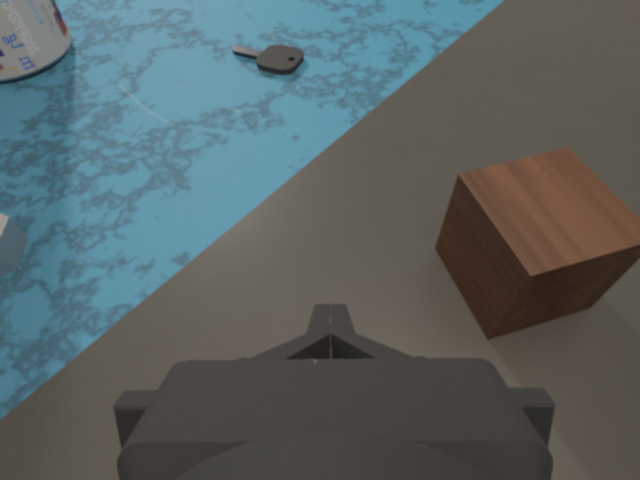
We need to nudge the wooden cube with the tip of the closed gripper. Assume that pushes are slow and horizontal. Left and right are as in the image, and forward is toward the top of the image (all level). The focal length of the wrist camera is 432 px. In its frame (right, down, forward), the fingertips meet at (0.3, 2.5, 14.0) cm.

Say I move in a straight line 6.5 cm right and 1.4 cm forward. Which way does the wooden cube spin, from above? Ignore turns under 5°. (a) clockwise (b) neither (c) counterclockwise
c

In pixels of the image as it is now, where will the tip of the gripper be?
(520, 276)

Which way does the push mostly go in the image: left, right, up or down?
right

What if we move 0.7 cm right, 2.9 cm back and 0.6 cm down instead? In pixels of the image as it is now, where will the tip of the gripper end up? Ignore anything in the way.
(355, 414)

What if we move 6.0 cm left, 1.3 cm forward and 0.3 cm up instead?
(153, 281)

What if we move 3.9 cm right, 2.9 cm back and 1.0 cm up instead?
(482, 396)
